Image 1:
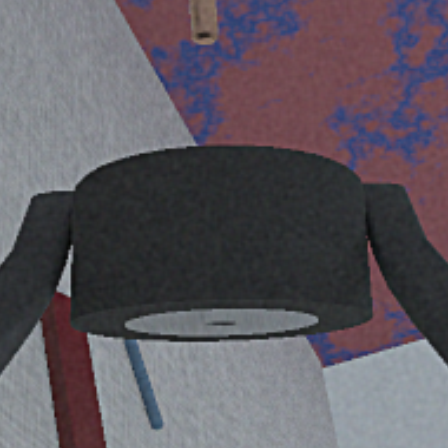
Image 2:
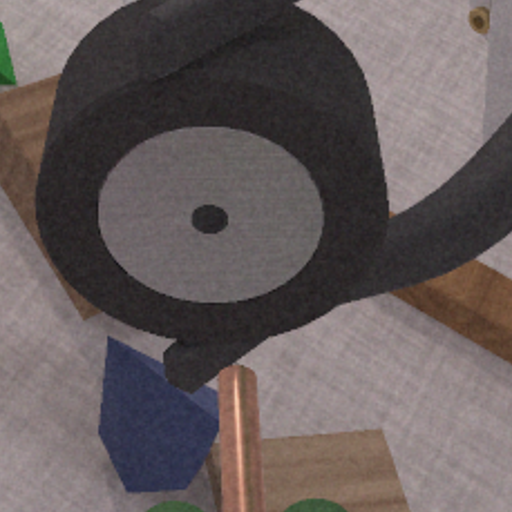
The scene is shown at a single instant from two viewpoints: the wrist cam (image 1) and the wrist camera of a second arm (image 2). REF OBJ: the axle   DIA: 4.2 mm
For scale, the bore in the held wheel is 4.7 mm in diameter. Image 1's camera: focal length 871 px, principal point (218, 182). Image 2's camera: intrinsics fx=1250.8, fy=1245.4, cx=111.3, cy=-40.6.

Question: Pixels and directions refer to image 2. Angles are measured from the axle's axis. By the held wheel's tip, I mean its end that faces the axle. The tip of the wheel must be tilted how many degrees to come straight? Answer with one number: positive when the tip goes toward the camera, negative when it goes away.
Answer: -3°

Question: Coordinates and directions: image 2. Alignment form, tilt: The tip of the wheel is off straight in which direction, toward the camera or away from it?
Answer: The tip is off straight by 3° toward the camera.

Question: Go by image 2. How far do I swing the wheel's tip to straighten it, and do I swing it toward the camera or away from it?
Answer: 3°, away from the camera

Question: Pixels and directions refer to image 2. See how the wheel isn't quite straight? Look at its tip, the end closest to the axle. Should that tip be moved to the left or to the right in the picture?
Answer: Right

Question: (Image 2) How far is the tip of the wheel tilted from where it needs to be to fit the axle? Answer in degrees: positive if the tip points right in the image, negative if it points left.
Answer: -2°

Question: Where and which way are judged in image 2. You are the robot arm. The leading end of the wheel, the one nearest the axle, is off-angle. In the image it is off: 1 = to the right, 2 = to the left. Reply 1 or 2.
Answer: 2

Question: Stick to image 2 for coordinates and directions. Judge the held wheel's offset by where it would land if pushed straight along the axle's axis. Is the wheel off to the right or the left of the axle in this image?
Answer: The left

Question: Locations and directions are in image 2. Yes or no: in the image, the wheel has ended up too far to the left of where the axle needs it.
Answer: Yes
